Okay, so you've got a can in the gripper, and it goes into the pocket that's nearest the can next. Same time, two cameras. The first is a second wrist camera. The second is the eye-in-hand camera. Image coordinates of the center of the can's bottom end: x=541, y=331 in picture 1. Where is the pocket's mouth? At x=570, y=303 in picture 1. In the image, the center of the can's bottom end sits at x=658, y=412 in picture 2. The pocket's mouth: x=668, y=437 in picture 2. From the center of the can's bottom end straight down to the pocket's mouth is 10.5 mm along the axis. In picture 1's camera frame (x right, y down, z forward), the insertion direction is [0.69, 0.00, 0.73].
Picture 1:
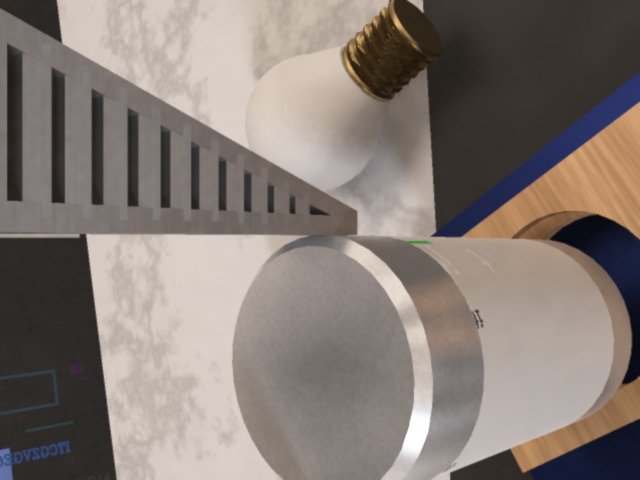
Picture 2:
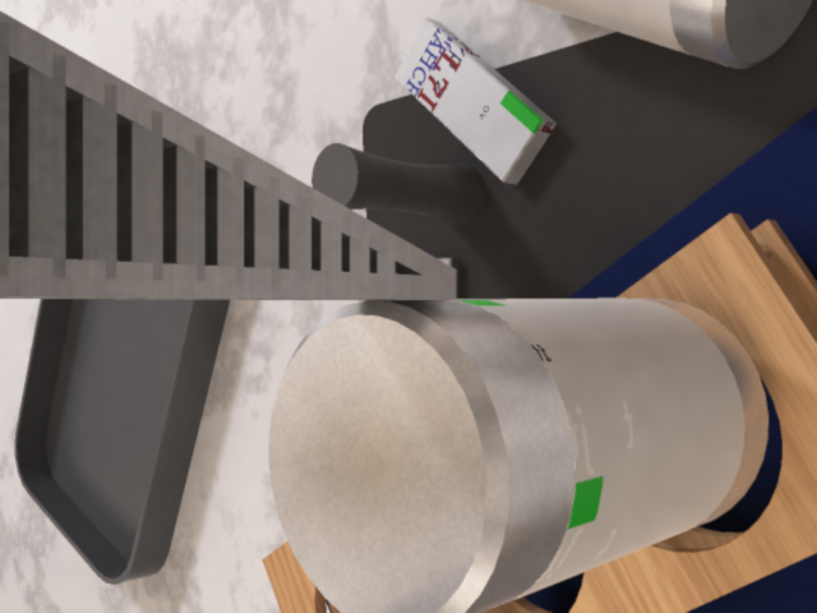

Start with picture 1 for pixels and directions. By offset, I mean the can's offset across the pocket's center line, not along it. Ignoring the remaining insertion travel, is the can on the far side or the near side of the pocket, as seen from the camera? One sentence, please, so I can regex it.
It is on the far side.
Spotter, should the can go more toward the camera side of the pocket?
Yes
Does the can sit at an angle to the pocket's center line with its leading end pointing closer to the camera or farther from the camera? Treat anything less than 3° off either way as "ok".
ok
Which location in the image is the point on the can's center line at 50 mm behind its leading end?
x=428, y=350
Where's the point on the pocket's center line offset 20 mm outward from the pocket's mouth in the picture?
x=534, y=308
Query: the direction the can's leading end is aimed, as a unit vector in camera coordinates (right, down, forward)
[0.69, 0.01, 0.73]
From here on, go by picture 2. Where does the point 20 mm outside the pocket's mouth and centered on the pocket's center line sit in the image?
x=621, y=448
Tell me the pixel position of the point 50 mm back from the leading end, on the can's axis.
x=513, y=440
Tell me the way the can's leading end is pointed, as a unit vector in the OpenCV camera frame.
[0.68, -0.01, 0.73]
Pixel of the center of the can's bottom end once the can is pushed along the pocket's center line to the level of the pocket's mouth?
x=682, y=408
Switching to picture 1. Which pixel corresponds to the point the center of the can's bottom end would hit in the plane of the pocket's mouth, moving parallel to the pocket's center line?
x=559, y=327
